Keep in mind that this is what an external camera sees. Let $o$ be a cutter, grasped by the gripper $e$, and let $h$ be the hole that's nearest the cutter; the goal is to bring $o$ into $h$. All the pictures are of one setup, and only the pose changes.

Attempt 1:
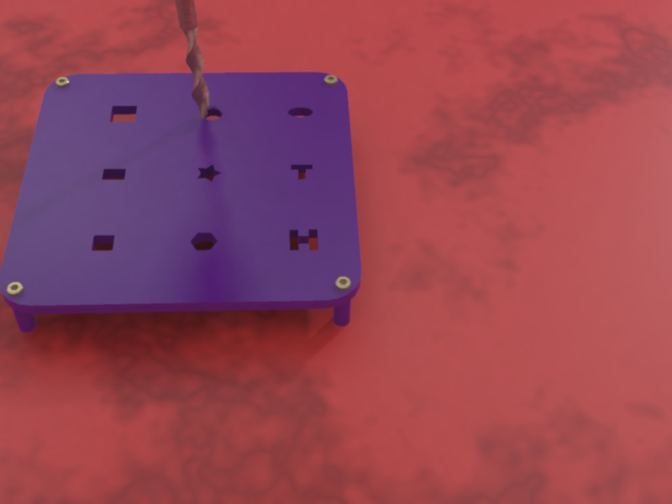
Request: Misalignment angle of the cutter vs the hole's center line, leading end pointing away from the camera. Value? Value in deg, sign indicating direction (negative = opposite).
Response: +2
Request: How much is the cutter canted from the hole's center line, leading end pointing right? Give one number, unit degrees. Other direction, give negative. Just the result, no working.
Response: +3
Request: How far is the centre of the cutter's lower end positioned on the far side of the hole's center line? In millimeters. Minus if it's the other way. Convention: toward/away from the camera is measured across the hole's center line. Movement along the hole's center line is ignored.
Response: -2.4
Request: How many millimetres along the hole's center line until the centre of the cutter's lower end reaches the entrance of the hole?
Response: 2.1 mm

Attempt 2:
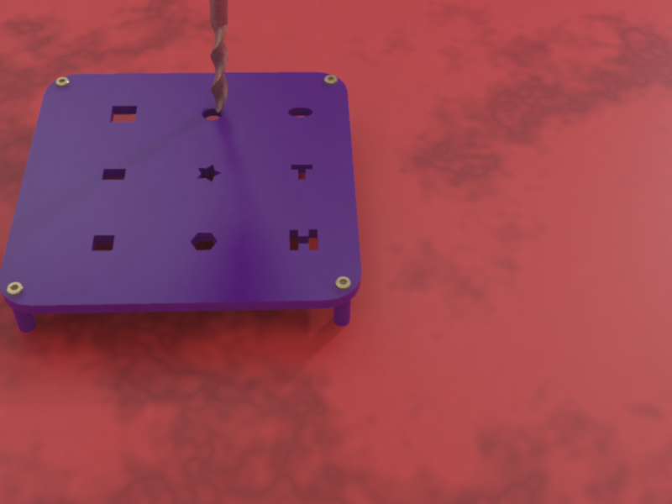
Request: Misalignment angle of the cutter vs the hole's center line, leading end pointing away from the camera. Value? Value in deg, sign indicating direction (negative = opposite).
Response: +4
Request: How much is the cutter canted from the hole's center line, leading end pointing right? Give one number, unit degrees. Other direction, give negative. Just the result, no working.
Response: -3
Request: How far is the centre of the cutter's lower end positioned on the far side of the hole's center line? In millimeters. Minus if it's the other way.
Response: +2.5
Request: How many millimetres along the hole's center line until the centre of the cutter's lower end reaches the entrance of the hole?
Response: 0.3 mm

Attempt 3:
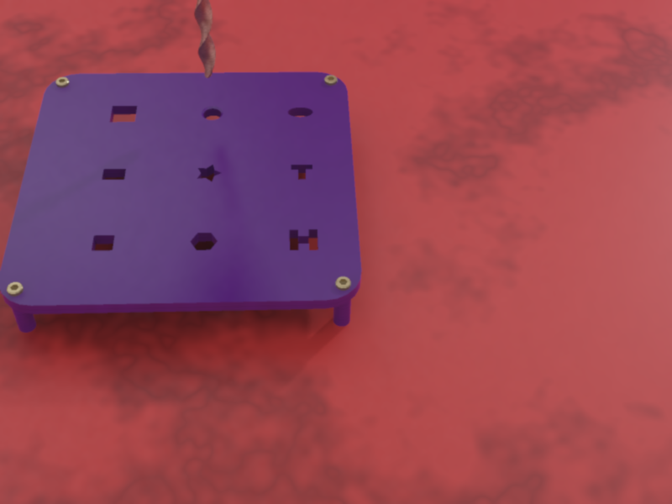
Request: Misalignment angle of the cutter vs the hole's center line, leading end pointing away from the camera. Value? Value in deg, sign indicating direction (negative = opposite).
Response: 0
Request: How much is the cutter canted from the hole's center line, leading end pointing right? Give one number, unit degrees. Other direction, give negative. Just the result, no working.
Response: 0
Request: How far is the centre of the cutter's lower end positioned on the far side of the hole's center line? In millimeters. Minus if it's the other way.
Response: 0.0
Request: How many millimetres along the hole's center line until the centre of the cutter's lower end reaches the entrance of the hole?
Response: 16.5 mm

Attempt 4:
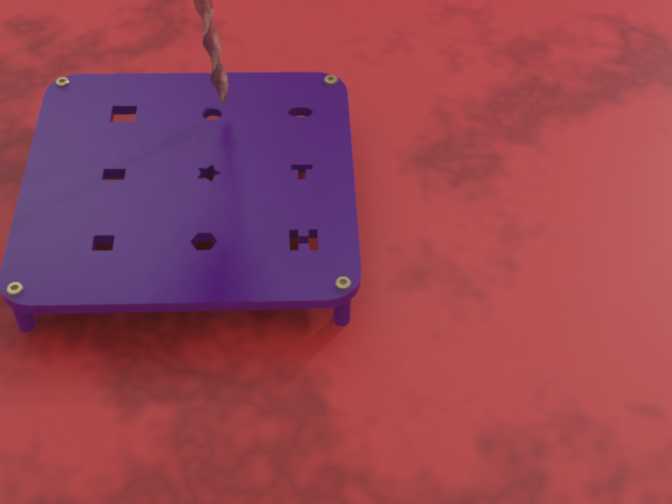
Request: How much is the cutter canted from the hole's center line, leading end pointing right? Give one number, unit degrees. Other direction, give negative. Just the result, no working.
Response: +6
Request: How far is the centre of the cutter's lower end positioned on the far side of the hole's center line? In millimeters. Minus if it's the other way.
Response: -0.7
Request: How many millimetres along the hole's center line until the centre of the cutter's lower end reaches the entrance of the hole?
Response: 6.5 mm

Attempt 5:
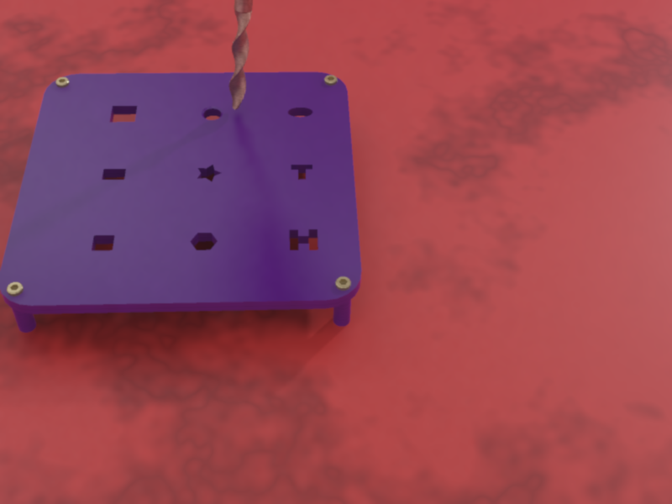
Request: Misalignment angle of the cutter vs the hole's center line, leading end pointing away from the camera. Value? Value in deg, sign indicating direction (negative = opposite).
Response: -5
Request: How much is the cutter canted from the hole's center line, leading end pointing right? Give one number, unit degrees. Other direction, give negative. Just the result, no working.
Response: -7
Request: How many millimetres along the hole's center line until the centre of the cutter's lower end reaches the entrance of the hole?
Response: 3.0 mm

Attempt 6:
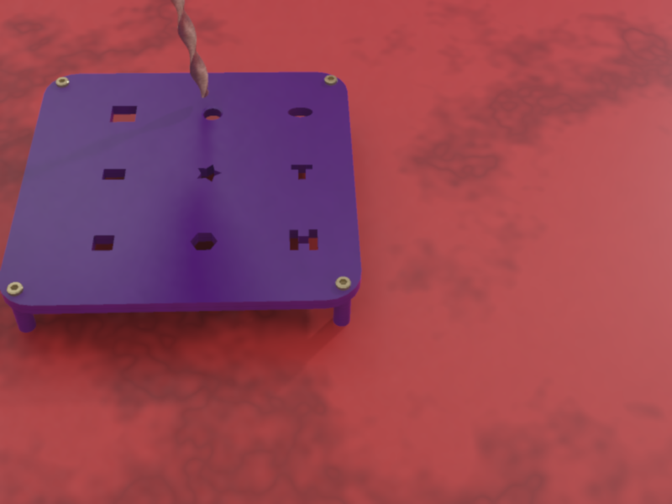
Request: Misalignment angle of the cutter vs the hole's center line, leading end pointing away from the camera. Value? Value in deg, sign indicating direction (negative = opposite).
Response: -13
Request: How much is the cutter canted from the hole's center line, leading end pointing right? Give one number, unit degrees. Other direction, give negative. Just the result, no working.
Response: +10
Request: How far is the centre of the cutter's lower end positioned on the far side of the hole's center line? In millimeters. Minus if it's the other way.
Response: +5.2
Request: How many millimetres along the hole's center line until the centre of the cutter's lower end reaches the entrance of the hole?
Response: 3.9 mm

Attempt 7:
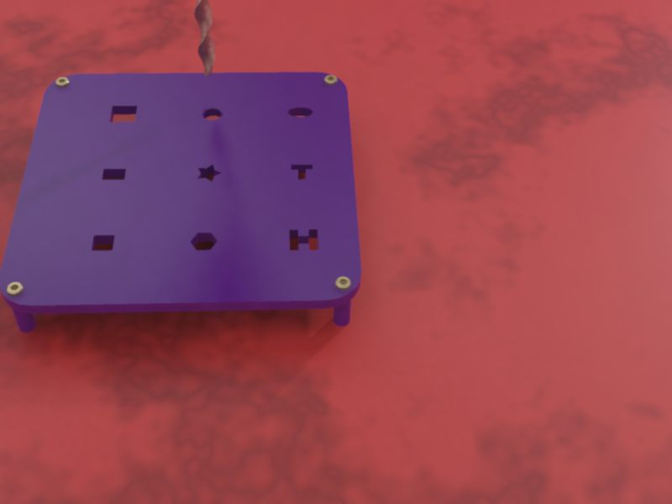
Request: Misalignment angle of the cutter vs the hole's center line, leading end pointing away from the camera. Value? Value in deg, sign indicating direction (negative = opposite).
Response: 0
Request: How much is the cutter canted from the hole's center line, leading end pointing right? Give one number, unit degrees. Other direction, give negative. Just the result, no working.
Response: 0
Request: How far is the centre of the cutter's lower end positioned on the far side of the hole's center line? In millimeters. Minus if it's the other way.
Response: +6.2
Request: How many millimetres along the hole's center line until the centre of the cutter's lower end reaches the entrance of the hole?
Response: 12.4 mm

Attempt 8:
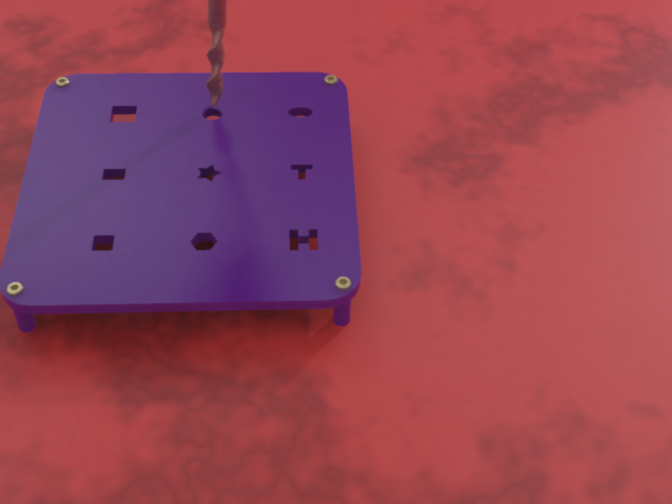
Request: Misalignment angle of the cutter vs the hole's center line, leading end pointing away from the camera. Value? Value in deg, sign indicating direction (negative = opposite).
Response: +11
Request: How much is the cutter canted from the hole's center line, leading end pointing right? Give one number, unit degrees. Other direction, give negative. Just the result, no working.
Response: -4
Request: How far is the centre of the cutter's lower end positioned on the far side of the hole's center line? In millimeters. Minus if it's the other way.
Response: +1.5
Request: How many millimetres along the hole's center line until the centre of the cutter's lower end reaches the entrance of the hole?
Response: 4.1 mm
